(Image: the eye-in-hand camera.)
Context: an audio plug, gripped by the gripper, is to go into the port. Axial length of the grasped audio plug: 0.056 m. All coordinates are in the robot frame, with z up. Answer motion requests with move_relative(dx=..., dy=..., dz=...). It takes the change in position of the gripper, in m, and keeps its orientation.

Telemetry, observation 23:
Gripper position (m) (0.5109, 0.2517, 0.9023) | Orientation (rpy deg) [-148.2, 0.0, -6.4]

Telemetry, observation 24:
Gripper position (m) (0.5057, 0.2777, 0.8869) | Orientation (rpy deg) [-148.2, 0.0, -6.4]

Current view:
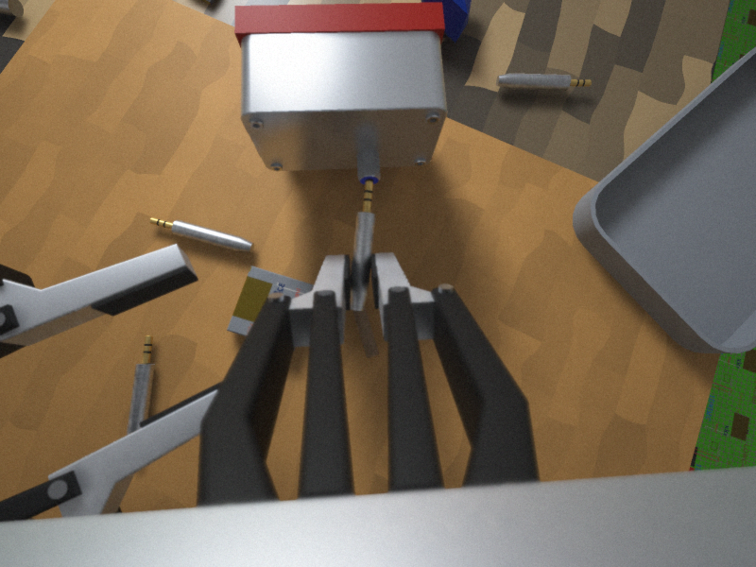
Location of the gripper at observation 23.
(0.5109, 0.2517, 0.9023)
